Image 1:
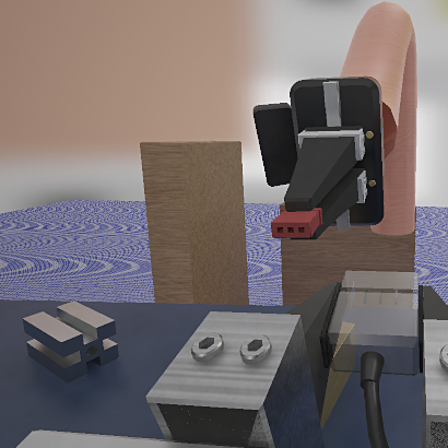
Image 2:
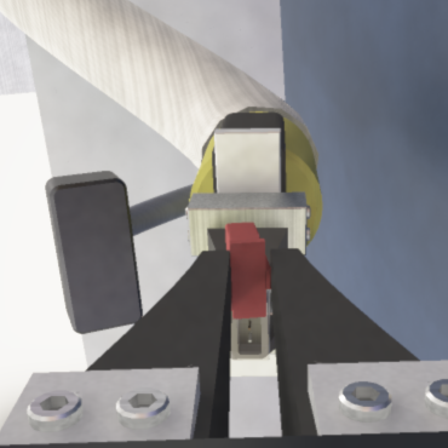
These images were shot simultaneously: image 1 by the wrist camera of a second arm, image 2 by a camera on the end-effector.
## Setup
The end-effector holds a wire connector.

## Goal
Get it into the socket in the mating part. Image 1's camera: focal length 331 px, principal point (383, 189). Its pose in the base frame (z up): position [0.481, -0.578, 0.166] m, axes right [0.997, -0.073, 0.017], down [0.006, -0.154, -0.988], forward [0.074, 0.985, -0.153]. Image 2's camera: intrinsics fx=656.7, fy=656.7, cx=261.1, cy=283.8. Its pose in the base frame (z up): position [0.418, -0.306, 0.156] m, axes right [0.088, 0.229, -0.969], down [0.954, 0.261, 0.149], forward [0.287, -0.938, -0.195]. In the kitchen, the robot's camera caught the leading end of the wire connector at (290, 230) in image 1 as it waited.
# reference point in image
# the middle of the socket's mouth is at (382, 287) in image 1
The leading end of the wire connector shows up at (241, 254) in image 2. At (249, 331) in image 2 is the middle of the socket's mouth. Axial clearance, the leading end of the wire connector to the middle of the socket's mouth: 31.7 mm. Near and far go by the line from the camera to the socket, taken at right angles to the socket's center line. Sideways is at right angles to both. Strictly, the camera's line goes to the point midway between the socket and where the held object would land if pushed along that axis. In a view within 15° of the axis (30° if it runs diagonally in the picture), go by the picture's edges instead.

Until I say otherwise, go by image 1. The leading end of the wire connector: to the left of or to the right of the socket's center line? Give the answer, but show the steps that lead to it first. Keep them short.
Leading end at (290, 230), socket at (382, 287)
Gap along the axis ≈ 31.7 mm
Pushed straight in, it lands at (254, 284)
Its miss has a component of 119.3 px left
Scale that way ≈ 3.4 px/mm
Offset = 119.3 / 3.4 = 35.1 mm
=> Left
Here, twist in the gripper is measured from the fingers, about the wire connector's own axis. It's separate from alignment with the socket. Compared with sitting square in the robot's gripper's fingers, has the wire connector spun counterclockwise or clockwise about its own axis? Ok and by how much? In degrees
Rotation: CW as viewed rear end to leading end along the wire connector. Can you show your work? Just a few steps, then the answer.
Across its leading end, its midline runs from (271, 230) to (310, 230)
Square in the fingers, that would run from (271, 230) to (310, 230)
So it's rolled about 0°
=> 0 degrees
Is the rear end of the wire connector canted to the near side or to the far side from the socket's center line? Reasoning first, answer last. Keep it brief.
Leading end at (290, 230)
10 mm back along its center line: (298, 221)
If it were straight, that would be at (299, 217)
The difference has a component of 3.1 px to the far side
At about 2.02 px/mm, that's 3.1 / 2.02 = 1.5 mm
Its rear end leans asin(1.5 / 10) = 9° that way, so its leading end points to the near side
=> Far side
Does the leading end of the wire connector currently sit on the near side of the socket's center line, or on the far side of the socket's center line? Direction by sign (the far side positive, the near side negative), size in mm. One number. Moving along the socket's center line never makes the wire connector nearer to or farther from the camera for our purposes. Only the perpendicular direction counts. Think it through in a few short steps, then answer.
Image 1: leading end at (290, 230), socket at (382, 287)
Image 2: leading end at (241, 254), socket at (249, 331)
Let g be the gap along the axis, d the offset away from image 1's camera, and s the offset to the right in image 1
s ≈ -35.1 mm
In image 1 it looks 16.2 mm out along the axis: 0.65 g - 0.73 d - 0.2 s = 16.2
In image 2 it looks -3.2 mm across the axis (right is positive): 0.87 d + 0.49 s = -3.2
Solving: g = 32.2 mm, d = 16.1 mm
=> 16.1
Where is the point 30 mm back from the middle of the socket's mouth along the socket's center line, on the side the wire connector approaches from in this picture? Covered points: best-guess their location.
(389, 232)
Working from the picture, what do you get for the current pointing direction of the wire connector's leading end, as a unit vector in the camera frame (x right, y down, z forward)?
[-0.05, 0.26, -0.96]
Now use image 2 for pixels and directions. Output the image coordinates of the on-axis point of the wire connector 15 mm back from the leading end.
(248, 279)
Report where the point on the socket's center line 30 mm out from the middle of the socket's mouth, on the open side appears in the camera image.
(244, 389)
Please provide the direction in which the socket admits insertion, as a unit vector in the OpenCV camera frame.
[0.02, -0.43, 0.90]
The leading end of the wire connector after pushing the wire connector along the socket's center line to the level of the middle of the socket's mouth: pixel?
(246, 209)
